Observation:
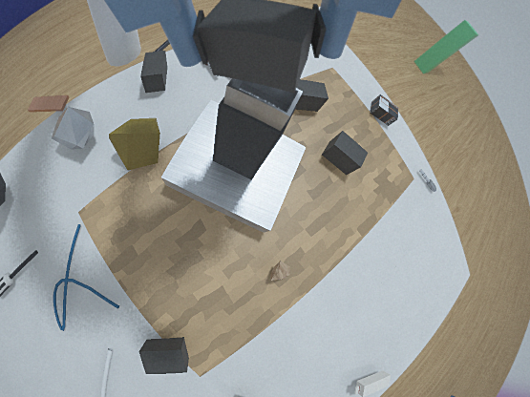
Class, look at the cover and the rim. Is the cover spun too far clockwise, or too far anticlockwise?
anticlockwise
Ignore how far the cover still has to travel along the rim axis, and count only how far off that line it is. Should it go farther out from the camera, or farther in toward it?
Farther in toward the camera, 2.7 mm.
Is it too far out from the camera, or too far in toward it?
Too far out from the camera, 2.7 mm.
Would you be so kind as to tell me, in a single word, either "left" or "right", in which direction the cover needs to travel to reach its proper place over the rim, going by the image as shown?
right
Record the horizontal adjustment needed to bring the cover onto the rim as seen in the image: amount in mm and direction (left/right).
7.2 mm right
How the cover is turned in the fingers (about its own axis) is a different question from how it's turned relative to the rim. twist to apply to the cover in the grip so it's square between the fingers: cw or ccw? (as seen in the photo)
ccw
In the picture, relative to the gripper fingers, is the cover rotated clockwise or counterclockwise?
It's rotated clockwise.
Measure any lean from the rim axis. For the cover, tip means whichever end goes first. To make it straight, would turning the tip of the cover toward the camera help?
Yes
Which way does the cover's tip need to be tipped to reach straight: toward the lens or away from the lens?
Toward the lens, by 6°.
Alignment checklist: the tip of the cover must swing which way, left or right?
left
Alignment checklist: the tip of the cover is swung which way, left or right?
right
